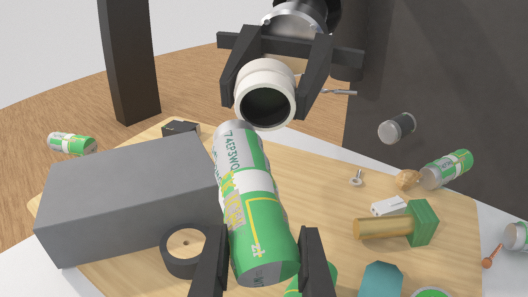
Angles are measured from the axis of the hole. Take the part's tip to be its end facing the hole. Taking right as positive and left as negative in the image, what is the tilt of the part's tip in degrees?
-14°
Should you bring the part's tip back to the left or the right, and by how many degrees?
The right, 14°
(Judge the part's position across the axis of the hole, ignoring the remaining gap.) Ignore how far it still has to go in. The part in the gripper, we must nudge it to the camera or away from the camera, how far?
To the camera, 16.6 mm.
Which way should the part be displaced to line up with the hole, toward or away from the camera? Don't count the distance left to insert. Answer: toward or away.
toward
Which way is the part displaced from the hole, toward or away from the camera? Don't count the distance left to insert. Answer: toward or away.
away
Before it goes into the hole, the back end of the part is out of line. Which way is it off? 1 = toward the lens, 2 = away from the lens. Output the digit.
1
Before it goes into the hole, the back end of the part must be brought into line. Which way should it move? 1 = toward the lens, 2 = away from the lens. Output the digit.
2
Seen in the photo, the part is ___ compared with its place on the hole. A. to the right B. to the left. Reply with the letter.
B
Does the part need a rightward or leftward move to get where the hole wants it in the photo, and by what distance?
Rightward, 15.2 mm
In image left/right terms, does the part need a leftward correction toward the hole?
No
